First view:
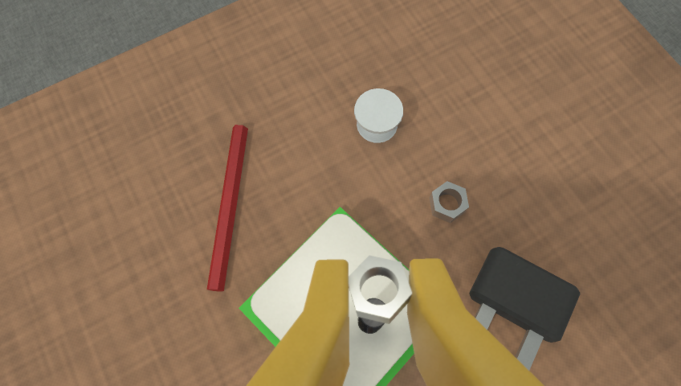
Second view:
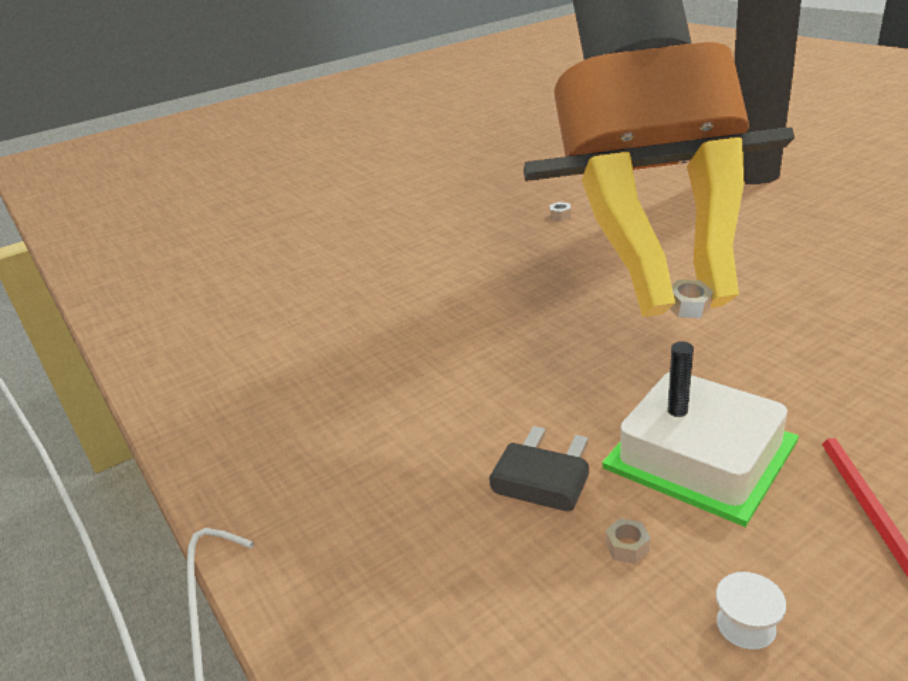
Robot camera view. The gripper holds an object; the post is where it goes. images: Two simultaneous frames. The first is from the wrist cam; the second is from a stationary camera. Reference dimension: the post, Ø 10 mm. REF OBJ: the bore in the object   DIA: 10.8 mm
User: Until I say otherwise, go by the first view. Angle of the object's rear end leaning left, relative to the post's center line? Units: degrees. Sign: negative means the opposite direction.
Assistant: 3
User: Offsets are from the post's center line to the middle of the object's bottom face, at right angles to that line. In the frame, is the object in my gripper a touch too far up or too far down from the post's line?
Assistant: up
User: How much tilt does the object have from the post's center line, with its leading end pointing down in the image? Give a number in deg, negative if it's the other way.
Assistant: 7
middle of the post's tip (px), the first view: (374, 312)
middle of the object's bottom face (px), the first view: (379, 293)
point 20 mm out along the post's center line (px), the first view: (377, 306)
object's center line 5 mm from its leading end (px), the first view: (379, 289)
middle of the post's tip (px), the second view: (682, 346)
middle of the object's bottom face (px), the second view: (687, 306)
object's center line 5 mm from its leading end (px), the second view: (689, 297)
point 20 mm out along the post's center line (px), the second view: (685, 308)
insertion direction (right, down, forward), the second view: [0.10, 0.83, 0.55]
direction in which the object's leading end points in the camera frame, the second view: [0.03, 0.77, 0.64]
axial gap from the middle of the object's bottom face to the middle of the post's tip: 22.6 mm
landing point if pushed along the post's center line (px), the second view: (684, 351)
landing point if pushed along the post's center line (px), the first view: (375, 302)
